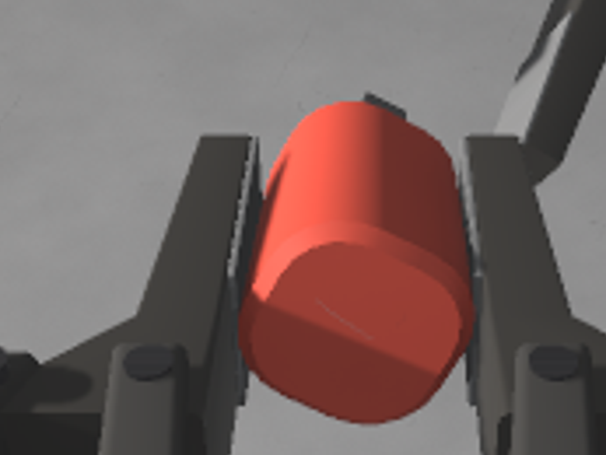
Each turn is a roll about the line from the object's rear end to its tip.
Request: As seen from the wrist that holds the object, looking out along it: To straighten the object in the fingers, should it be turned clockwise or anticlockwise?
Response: anticlockwise
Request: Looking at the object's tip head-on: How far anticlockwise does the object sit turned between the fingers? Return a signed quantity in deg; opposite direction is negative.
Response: 29
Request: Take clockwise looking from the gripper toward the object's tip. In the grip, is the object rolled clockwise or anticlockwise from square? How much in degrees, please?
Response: clockwise, 29 deg
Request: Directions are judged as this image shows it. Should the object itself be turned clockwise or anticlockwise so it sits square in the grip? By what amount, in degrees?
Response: anticlockwise, 29 deg
